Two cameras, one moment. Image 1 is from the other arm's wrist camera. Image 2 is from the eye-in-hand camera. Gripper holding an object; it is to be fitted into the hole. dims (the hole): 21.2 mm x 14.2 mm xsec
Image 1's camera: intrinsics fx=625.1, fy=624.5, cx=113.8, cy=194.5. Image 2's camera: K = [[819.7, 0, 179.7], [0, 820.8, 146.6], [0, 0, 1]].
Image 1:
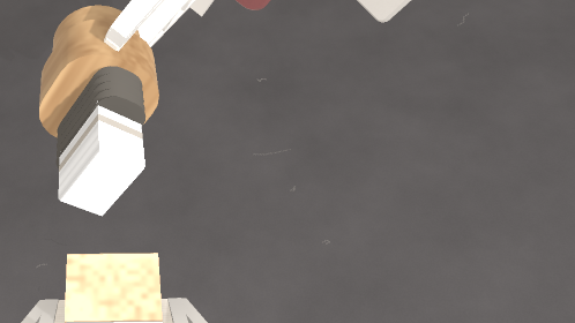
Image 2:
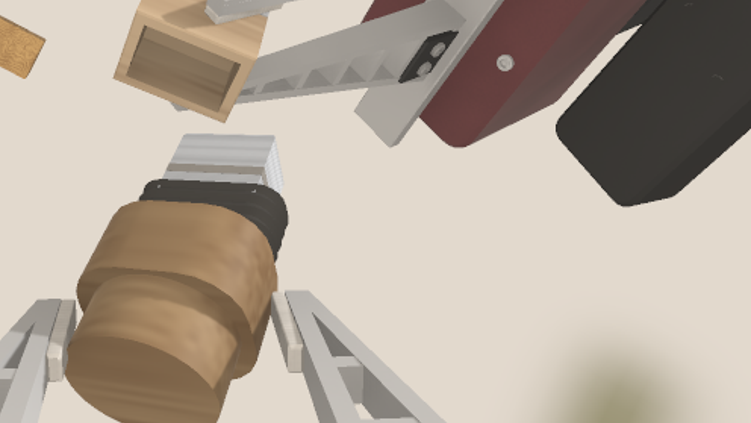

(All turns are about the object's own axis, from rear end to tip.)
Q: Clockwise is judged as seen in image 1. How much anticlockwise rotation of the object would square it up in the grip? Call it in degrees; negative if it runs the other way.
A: +13
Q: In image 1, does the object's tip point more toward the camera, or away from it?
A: toward
